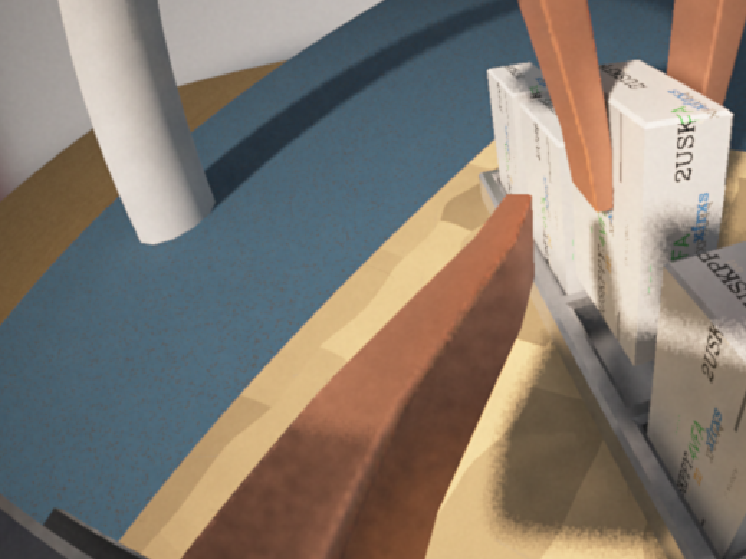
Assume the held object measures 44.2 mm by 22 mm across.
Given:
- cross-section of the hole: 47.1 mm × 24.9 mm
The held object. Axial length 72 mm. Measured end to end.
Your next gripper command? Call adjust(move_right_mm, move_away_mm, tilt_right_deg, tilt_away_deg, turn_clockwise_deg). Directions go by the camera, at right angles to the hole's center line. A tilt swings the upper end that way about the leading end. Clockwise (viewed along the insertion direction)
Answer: adjust(0.0, 0.1, 0, 0, 0)
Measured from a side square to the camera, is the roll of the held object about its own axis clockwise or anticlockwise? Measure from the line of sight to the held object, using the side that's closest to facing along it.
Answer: Anticlockwise
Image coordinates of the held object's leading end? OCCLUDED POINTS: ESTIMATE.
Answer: [634, 309]
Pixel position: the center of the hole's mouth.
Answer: [633, 338]
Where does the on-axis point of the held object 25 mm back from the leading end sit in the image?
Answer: [637, 244]
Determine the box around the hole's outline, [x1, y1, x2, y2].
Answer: [572, 286, 702, 401]
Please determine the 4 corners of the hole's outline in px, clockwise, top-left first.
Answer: [572, 305], [635, 286], [702, 374], [629, 401]
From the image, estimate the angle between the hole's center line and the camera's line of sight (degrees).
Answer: 45
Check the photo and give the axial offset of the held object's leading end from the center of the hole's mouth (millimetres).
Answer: 12.9
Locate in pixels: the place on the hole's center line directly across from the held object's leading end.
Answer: [634, 309]
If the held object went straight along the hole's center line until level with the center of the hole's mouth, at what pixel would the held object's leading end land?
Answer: [633, 338]
